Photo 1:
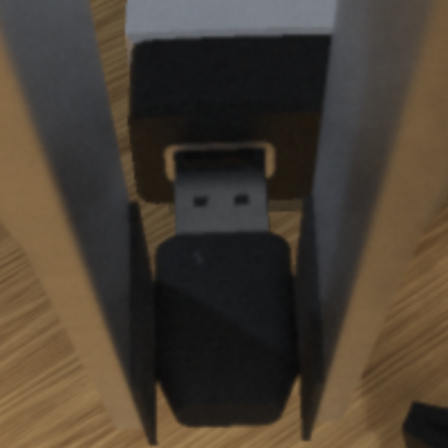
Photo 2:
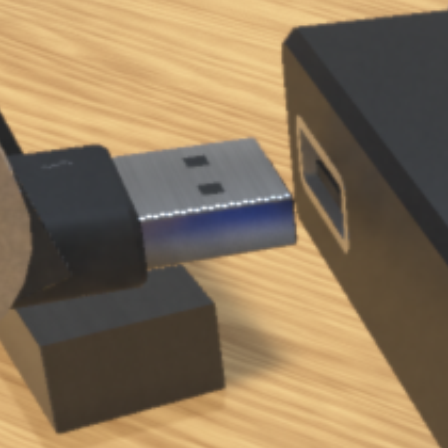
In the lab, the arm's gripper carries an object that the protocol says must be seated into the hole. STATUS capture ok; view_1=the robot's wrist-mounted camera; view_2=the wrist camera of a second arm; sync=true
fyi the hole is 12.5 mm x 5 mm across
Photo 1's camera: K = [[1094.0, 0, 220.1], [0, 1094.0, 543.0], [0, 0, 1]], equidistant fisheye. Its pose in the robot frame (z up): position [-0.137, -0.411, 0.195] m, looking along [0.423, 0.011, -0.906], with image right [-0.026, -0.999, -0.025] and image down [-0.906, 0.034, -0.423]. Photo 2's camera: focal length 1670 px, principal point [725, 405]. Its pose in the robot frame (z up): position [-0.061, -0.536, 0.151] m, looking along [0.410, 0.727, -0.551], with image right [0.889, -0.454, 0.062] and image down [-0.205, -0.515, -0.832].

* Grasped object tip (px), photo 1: [220, 181]
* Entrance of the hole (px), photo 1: [219, 161]
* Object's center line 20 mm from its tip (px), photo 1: [224, 298]
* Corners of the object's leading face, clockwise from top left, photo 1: [174, 171], [265, 168], [265, 191], [176, 194]
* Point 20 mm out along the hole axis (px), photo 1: [223, 274]
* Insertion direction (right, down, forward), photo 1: [-0.03, -0.91, 0.42]
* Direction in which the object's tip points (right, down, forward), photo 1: [-0.03, -0.91, 0.42]
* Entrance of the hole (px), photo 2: [322, 182]
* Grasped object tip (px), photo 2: [277, 189]
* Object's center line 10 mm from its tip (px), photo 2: [151, 208]
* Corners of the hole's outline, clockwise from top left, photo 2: [299, 125], [341, 187], [345, 242], [304, 178]
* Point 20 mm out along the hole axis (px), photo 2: [69, 221]
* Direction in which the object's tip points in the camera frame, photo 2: [0.89, -0.21, 0.41]
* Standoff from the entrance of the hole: 0.4 cm
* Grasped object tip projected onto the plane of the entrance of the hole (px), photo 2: [322, 182]
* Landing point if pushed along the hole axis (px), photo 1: [219, 161]
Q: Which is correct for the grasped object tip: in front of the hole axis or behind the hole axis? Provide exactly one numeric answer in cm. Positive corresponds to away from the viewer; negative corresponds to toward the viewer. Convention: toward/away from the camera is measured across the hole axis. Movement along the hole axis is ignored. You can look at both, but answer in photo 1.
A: 0.0
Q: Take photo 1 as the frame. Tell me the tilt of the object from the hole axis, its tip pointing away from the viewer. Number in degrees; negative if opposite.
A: 0
